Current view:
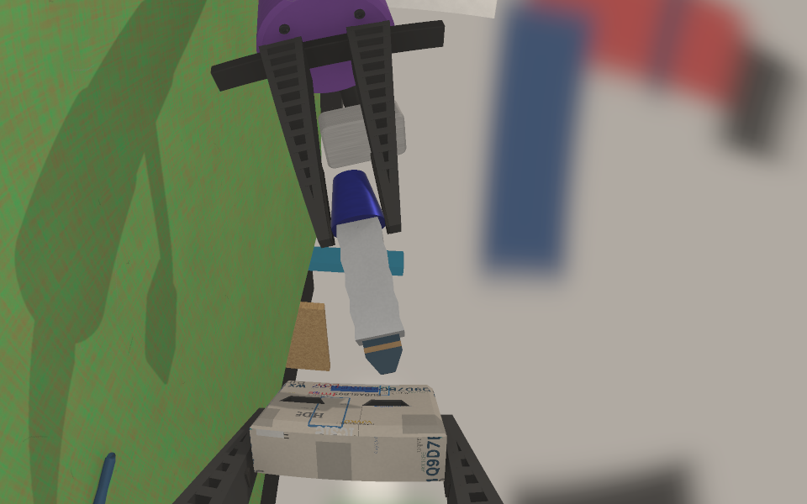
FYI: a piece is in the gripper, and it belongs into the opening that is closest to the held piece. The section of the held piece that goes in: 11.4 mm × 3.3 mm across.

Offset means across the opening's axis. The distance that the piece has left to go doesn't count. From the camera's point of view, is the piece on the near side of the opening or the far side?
The near side.

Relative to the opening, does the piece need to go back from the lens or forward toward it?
Back from the lens, 2 mm.

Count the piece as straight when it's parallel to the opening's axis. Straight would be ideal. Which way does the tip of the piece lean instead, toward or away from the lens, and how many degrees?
Toward the lens, 23°

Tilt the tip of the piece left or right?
Left

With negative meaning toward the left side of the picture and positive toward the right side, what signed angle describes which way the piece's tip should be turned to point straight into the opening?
-12°
